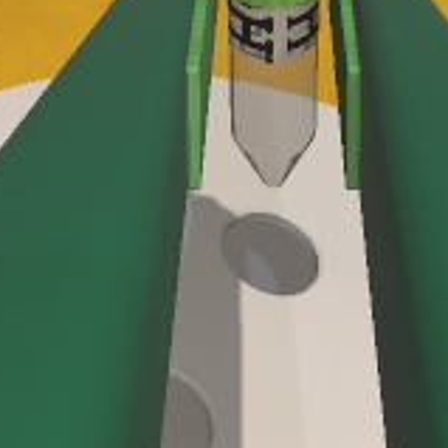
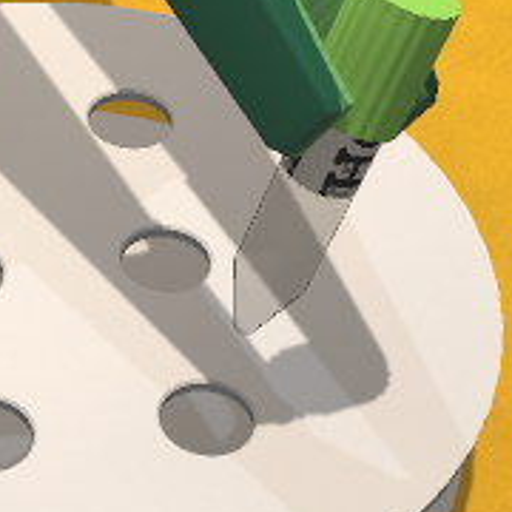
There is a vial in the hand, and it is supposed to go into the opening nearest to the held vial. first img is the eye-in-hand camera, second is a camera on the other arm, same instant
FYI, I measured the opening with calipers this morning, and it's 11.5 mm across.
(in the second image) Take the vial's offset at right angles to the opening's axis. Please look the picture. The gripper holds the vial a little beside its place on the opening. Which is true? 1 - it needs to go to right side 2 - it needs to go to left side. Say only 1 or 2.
2
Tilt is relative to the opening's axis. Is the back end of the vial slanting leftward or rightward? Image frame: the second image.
It slants rightward.
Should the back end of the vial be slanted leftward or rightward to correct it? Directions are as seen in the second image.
It should be slanted leftward.
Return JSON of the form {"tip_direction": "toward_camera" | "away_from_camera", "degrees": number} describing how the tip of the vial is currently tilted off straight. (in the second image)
{"tip_direction": "toward_camera", "degrees": 14}
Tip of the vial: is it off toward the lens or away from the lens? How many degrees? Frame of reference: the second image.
Toward the lens, 14°
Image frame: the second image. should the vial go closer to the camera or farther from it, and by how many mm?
closer to the camera, 3.6 mm
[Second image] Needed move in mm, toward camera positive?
3.6 mm
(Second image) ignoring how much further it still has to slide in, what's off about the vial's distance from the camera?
it's too far
